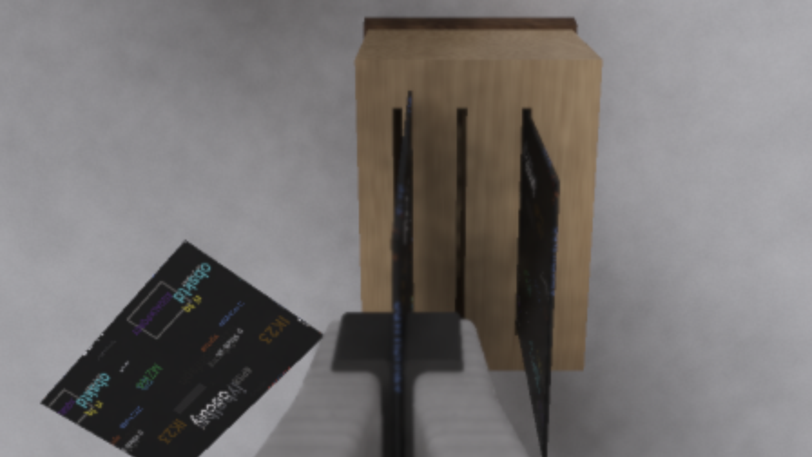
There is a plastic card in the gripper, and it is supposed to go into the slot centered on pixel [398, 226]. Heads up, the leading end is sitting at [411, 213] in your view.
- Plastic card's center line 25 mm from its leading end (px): [408, 256]
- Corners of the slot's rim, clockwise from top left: [392, 108], [402, 108], [404, 334], [395, 334]
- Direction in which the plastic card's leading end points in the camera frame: [0.00, -0.32, 0.95]
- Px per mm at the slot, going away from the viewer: 4.1
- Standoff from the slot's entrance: 9.0 mm
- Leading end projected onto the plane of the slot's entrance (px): [412, 199]
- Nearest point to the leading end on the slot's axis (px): [397, 240]
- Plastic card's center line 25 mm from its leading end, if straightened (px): [408, 256]
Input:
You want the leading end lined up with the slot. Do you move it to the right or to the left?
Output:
Left
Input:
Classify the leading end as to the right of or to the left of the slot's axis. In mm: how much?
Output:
2.5 mm right
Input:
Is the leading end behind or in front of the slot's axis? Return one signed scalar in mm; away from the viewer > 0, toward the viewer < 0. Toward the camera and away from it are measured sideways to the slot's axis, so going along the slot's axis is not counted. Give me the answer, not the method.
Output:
-6.7
